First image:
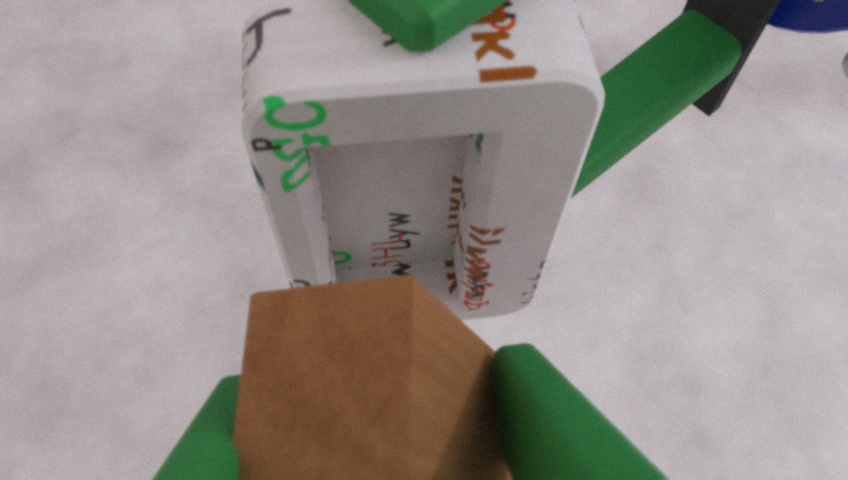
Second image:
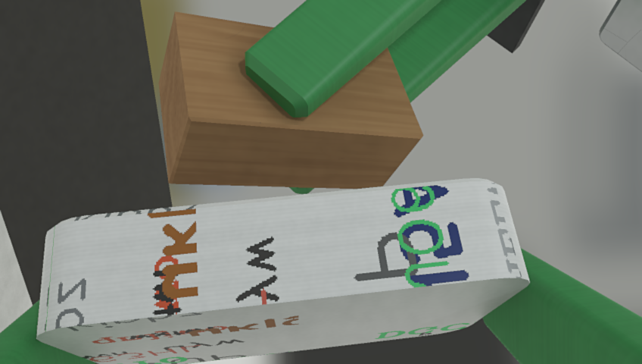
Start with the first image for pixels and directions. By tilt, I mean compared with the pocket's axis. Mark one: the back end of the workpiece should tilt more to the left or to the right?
right
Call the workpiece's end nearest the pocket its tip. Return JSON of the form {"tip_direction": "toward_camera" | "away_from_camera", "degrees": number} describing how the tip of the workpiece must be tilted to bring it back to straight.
{"tip_direction": "away_from_camera", "degrees": 6}
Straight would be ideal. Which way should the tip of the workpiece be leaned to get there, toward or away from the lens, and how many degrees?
Away from the lens, 6°
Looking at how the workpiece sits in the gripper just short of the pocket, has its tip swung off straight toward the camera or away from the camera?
Its tip has swung 6° toward the camera.
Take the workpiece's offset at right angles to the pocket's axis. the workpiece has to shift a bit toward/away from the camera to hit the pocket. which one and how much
away, 7.1 mm
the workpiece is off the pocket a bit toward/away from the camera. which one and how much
toward, 7.1 mm
